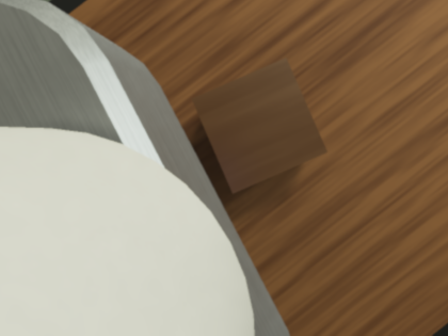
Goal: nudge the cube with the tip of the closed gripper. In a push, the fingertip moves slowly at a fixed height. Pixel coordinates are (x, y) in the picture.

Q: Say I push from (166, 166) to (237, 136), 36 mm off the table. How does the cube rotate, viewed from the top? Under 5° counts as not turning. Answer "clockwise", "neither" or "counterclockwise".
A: neither
